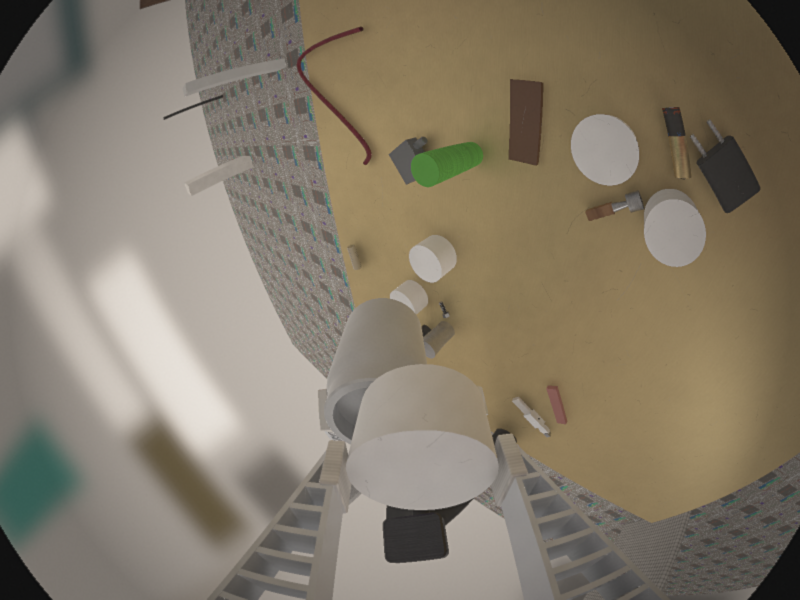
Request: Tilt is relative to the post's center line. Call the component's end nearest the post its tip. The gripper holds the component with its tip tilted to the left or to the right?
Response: The tip is tilted to the right.
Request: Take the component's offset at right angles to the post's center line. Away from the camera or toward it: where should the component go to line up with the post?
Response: Away from it
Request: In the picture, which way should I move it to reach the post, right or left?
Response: left
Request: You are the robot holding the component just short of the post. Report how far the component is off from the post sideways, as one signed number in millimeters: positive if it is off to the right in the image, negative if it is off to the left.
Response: +19 mm
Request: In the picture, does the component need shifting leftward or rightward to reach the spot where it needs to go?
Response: It needs shifting leftward.
